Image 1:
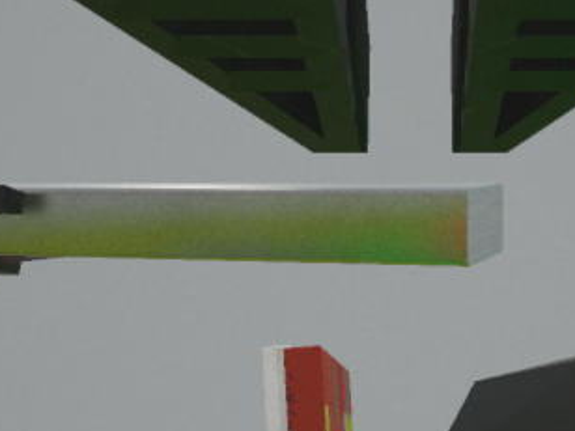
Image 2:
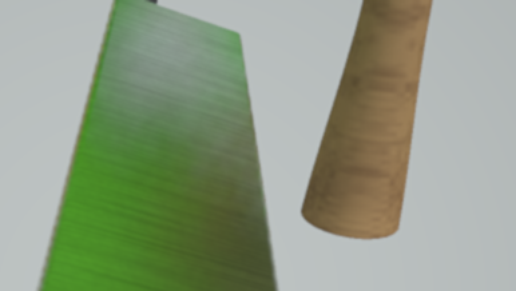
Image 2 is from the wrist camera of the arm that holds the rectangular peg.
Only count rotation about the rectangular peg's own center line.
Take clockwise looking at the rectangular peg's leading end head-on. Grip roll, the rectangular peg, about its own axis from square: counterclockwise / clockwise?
Counterclockwise

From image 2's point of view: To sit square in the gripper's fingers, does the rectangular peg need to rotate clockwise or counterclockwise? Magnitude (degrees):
Counterclockwise, 18°

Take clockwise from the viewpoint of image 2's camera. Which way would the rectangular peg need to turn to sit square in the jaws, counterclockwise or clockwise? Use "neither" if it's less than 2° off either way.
Counterclockwise
